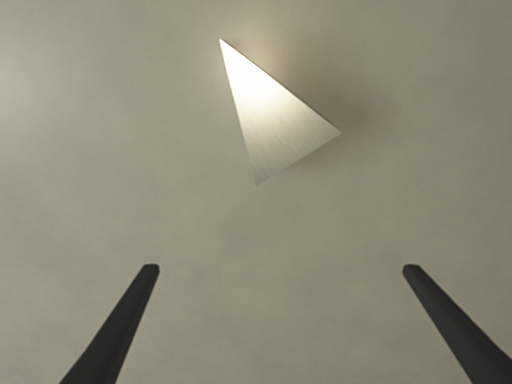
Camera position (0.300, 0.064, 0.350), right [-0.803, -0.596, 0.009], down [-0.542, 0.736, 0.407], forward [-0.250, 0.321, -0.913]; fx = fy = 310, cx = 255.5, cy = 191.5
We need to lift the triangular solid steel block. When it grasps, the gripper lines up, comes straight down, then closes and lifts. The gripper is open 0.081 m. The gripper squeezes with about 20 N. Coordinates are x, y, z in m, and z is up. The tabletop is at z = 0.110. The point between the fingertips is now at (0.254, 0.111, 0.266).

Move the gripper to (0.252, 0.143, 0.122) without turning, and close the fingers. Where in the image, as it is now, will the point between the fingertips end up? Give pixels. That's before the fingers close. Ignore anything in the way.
(243, 181)

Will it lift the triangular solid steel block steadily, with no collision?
No

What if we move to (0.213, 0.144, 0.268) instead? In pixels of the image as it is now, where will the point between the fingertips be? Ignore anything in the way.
(311, 377)

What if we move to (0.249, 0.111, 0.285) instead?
(299, 320)

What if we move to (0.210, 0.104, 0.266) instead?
(389, 313)

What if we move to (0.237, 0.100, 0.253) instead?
(332, 248)

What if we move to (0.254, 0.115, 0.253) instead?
(273, 253)

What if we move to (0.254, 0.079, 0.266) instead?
(347, 199)

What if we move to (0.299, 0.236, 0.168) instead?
(111, 266)

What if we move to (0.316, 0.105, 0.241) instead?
(148, 127)
